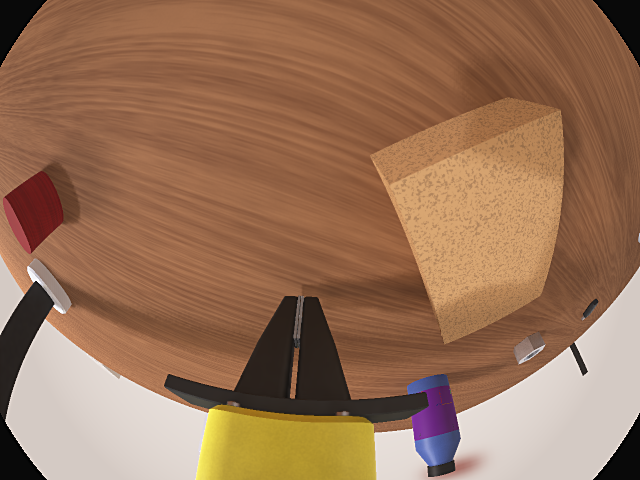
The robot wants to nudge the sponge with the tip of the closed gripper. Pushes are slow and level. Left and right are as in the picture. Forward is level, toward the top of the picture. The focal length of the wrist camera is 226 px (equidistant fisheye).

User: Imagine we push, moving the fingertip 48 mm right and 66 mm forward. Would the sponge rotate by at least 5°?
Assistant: Yes

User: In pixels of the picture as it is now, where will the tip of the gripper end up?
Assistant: (436, 170)

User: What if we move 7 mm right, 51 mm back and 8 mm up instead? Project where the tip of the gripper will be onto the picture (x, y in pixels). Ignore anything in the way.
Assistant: (317, 359)

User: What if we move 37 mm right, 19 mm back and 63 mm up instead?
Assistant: (384, 437)

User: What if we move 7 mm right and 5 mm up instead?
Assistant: (315, 310)
